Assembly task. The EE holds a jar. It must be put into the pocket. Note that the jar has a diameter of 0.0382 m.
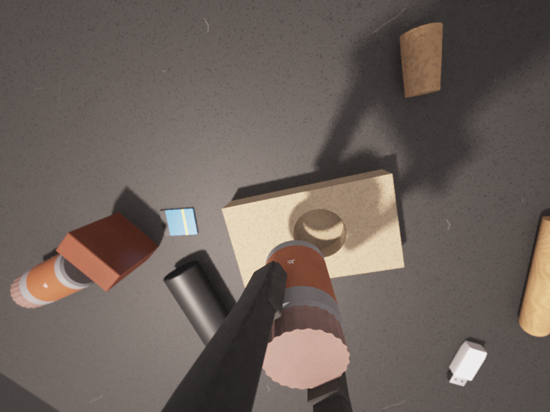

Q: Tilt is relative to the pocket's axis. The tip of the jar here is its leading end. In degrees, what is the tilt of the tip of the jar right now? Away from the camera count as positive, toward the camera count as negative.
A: -8°
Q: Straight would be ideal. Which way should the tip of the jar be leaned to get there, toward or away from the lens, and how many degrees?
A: Away from the lens, 8°
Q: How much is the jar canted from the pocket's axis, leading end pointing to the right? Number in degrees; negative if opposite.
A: -6
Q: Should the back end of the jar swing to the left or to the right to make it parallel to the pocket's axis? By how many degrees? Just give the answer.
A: 6 deg left
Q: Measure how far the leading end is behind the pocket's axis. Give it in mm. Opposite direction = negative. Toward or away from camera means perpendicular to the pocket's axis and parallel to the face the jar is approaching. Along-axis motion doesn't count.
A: +7.6
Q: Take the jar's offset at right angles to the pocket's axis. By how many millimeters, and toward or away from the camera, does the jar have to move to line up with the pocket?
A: 7.6 mm toward the camera.
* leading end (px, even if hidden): (294, 263)
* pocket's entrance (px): (319, 234)
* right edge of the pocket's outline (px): (346, 233)
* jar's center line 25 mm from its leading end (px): (297, 290)
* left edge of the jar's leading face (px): (268, 265)
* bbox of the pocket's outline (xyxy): [293, 209, 346, 257]
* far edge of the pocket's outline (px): (319, 257)
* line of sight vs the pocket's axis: 22 deg
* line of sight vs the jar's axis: 36 deg
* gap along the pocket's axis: 33.1 mm
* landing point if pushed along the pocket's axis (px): (296, 243)
